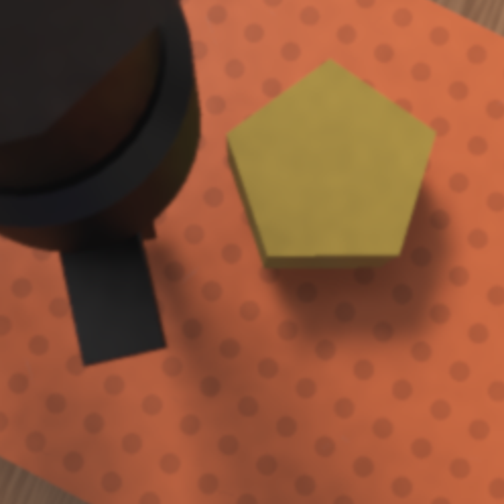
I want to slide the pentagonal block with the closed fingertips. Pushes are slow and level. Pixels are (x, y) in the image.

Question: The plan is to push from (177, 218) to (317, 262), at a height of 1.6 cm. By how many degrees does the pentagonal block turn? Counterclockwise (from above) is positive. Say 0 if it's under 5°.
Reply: 32

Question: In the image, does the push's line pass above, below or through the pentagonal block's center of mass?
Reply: Below it
